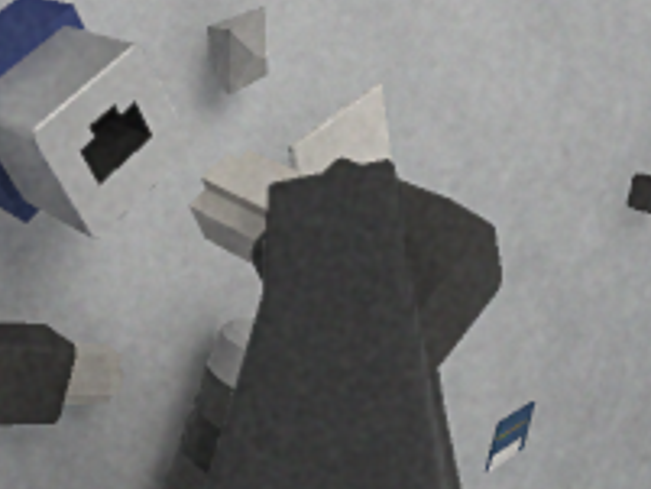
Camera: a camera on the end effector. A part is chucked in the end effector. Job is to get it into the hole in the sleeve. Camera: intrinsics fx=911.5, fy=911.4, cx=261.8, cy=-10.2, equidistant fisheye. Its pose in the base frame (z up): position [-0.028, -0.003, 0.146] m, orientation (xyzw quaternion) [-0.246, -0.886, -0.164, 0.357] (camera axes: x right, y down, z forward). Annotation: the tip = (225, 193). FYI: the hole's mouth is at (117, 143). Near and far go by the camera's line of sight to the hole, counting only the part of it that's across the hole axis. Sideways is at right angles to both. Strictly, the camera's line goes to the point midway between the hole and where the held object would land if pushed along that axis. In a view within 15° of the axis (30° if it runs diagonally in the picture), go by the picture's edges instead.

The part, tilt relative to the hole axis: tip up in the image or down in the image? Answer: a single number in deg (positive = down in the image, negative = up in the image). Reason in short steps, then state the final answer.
Tip at (225, 193)
30 mm back along its center line: (403, 278)
If it were straight, that would be at (407, 260)
The difference has a component of 17.7 px down in the image
At about 8.73 px/mm, that's 17.7 / 8.73 = 2.0 mm
Its tail end leans asin(2.0 / 30) = 4° that way, so its tip points up in the image
Answer: -4

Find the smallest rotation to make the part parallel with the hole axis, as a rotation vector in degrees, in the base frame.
[3, -2, 0]

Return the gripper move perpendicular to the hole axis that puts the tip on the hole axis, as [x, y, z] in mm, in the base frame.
[-1.2, 0.1, 0.0]

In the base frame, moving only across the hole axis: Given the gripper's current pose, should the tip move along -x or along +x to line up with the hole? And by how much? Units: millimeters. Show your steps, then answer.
Move down in the image ≈ -1.0 mm, along [0.84, 0.54, 0.00]
Move farther from the camera ≈ 0.7 mm, along [-0.54, 0.84, 0.00]
x: -1.0 × 0.84 + 0.7 × -0.54 = -1.2 mm
Answer: 1.2 mm -x

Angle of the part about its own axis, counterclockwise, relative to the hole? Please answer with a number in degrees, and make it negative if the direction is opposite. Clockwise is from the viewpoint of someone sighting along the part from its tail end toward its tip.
0

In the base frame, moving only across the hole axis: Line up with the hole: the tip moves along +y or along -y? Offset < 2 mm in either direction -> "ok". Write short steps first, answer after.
Move down in the image ≈ -1.0 mm, along [0.84, 0.54, 0.00]
Move farther from the camera ≈ 0.7 mm, along [-0.54, 0.84, 0.00]
y: -1.0 × 0.54 + 0.7 × 0.84 = 0.0 mm
Answer: ok

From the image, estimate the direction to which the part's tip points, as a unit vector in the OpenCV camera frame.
[-0.70, -0.19, 0.69]

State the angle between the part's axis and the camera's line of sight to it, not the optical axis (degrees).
49

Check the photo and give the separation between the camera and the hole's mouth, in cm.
14.2 cm

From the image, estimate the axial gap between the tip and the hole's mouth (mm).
25.7

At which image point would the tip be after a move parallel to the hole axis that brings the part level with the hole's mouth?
(111, 147)
